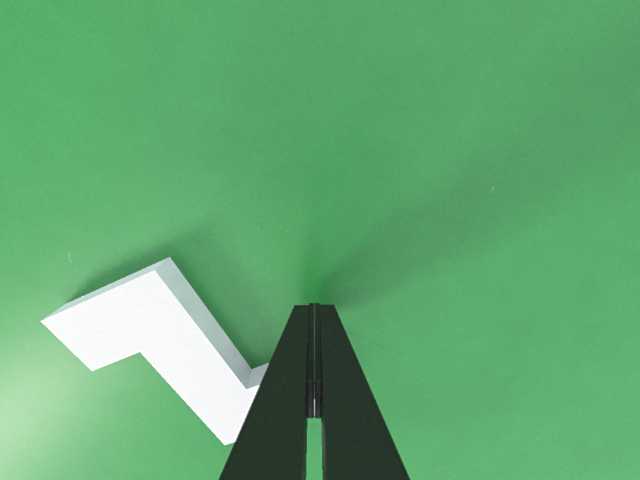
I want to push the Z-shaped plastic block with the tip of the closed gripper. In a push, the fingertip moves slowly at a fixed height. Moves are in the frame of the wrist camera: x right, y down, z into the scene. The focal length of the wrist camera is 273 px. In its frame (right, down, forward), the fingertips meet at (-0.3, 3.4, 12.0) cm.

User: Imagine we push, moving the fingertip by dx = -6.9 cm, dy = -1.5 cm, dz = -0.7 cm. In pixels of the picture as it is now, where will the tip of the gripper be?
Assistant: (146, 286)

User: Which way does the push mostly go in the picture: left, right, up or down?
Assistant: left

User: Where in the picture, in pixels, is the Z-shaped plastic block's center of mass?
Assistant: (200, 361)

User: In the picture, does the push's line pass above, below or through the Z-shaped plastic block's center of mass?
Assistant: Above it

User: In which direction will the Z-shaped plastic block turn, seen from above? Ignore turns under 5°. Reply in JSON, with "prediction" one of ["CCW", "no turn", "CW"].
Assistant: {"prediction": "CCW"}
